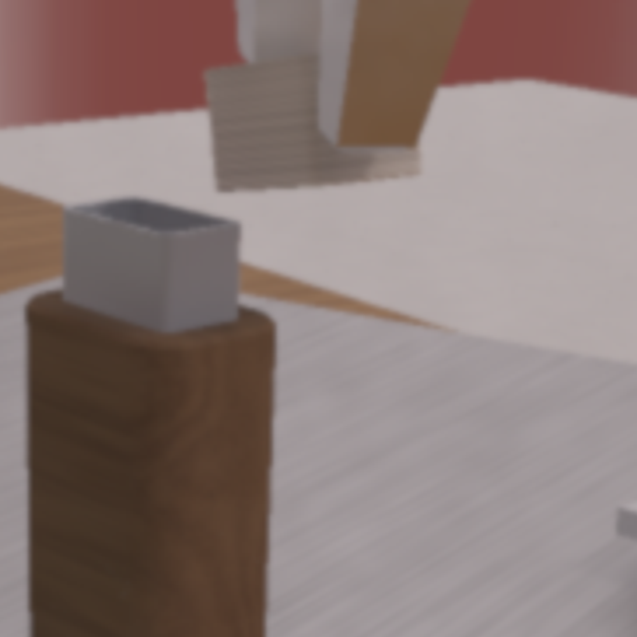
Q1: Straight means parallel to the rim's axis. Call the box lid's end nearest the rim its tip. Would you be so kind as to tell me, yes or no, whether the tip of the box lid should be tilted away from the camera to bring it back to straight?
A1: Yes
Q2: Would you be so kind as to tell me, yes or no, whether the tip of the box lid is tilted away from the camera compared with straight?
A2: No
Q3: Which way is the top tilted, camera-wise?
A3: Away from the camera.
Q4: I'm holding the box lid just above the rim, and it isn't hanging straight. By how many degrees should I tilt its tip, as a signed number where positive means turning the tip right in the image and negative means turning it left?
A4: -6.7°
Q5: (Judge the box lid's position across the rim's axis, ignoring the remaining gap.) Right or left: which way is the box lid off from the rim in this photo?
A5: It's off to the right.
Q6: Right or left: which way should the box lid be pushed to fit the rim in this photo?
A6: It should be pushed to the left.
